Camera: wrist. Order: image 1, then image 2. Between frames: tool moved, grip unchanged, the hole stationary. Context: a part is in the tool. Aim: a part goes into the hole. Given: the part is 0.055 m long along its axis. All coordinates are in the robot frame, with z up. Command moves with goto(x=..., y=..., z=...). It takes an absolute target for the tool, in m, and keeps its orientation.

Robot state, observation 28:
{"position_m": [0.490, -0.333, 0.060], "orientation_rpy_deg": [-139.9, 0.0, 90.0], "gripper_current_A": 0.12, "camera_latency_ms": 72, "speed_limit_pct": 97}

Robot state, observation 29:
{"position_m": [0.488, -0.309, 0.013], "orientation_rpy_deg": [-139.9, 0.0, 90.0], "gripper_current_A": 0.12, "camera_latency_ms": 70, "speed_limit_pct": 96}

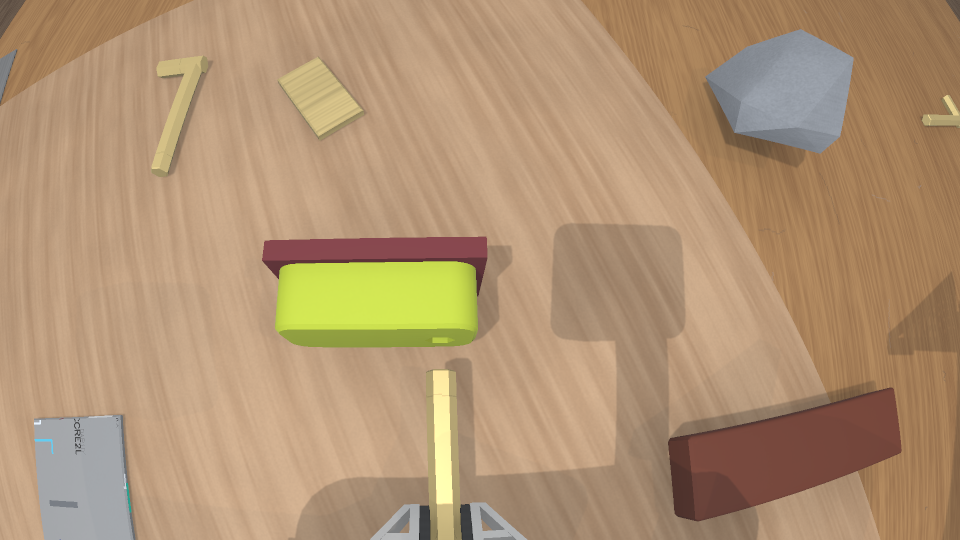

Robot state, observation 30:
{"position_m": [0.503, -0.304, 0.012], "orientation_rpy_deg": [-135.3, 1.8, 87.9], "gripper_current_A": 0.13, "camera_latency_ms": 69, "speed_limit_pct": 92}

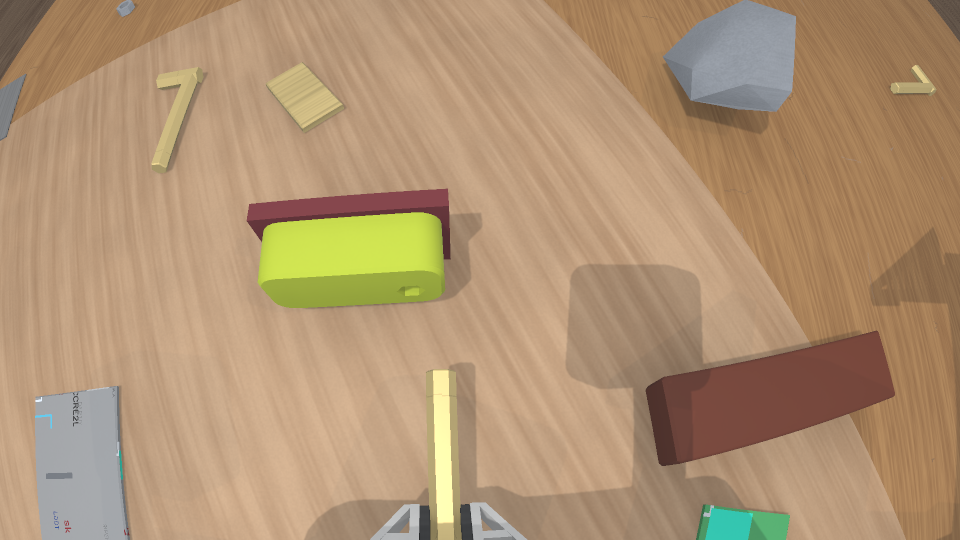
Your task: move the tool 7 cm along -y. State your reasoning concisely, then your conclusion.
Now at [0.503, -0.304, 0.012]
Move by [0.000, -0.070, 0.000]
x: 0.503 + 0.000 = 0.503
y: -0.304 - 0.070 = -0.374
z: 0.012 + 0.000 = 0.012
Final answer: goto(x=0.503, y=-0.374, z=0.012)
